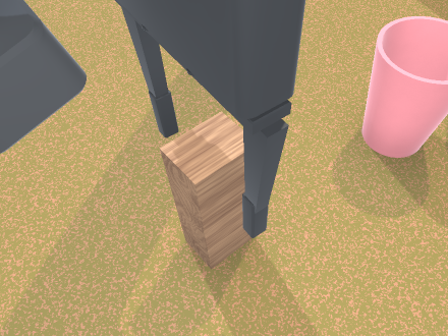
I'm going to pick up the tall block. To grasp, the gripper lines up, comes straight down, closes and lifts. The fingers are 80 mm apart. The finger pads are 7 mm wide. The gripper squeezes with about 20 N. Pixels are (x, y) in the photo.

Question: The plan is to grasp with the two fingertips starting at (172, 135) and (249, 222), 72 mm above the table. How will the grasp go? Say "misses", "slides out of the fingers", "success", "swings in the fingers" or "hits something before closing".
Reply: success
